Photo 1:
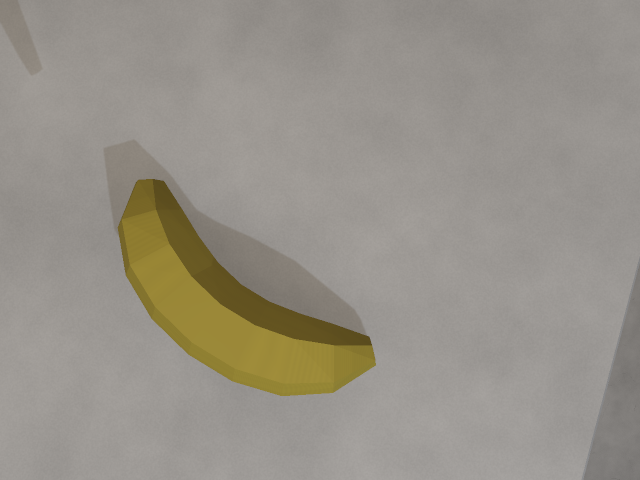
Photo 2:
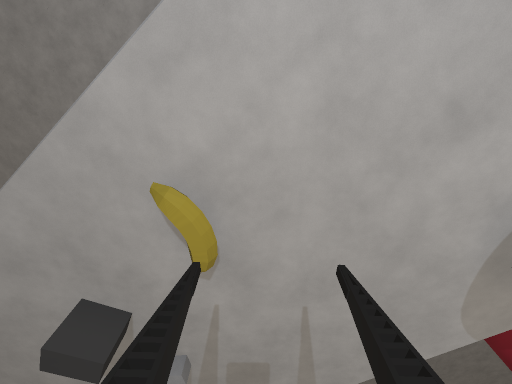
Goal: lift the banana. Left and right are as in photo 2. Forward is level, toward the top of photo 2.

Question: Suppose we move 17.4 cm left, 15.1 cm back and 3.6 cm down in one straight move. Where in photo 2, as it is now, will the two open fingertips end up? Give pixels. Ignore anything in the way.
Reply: (67, 343) and (150, 345)

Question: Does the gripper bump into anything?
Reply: Yes.

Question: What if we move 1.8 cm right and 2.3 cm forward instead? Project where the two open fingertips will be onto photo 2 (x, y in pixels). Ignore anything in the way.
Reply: (224, 239) and (370, 242)

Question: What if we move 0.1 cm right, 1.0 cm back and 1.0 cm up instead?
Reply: (199, 289) and (339, 292)

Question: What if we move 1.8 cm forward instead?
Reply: (197, 245) and (340, 248)

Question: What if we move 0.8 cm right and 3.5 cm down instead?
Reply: (220, 235) and (333, 237)
